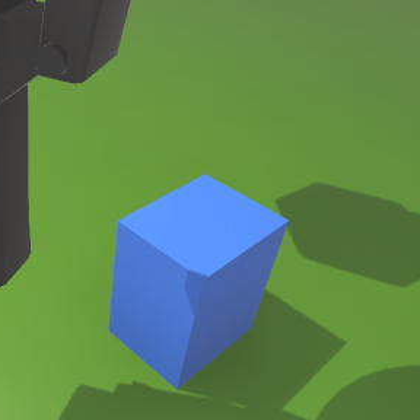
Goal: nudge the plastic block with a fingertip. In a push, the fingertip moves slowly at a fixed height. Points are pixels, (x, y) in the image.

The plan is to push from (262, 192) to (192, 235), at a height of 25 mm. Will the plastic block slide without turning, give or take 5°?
No
